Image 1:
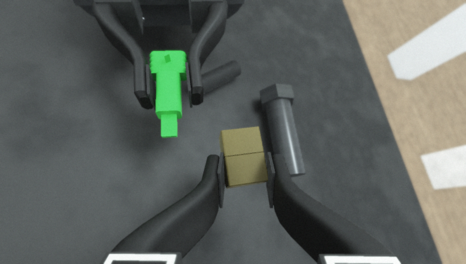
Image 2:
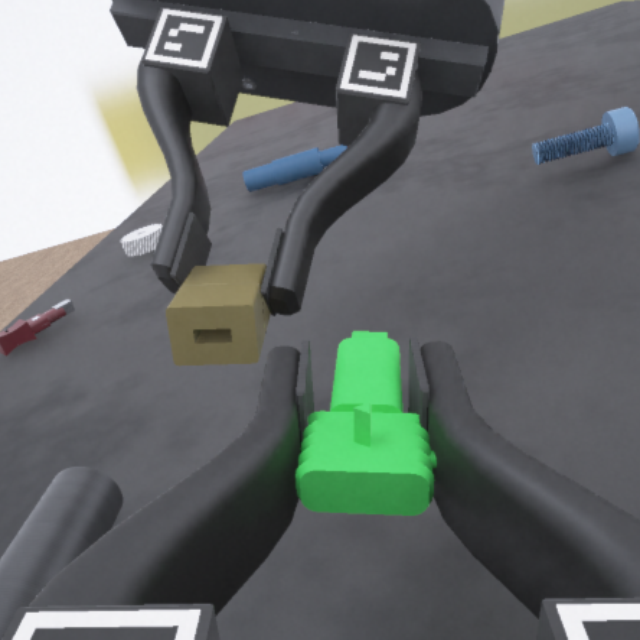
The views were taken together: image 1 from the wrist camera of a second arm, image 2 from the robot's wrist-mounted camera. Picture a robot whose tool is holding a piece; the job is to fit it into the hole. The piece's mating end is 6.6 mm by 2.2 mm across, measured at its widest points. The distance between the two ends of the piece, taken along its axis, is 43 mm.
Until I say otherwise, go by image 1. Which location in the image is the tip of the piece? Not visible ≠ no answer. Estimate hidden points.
(169, 136)
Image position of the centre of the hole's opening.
(238, 132)
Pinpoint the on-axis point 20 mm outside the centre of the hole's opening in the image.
(231, 93)
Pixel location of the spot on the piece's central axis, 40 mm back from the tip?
(168, 60)
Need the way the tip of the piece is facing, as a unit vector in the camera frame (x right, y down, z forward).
[0.09, 0.95, -0.30]
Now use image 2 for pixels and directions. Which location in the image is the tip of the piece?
(369, 336)
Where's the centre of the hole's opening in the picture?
(212, 336)
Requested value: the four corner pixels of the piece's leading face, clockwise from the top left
(352, 331), (386, 331), (386, 341), (352, 341)
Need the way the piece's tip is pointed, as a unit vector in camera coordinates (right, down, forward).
[0.08, -0.40, 0.91]
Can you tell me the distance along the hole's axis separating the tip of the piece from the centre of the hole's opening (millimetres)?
1.7 mm
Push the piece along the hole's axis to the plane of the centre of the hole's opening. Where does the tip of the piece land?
(369, 332)
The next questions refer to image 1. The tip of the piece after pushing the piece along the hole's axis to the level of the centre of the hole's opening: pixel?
(169, 140)
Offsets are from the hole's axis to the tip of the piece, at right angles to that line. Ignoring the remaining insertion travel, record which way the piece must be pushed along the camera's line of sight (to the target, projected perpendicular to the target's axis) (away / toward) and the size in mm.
Away, 1.2 mm
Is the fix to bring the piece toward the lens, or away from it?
Away from the lens, 1.2 mm.
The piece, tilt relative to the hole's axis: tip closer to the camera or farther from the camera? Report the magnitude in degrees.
Closer, 1°
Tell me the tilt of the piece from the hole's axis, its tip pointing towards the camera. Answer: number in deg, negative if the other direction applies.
1
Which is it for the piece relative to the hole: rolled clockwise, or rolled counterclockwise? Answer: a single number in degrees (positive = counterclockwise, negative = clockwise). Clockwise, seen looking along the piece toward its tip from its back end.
-1
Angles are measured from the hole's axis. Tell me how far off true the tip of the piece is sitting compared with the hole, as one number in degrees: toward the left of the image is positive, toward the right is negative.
3°
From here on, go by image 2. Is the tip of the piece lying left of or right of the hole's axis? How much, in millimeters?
Right, 30.3 mm
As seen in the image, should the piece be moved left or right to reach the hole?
Left
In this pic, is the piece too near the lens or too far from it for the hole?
Too near
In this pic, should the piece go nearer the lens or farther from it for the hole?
Farther
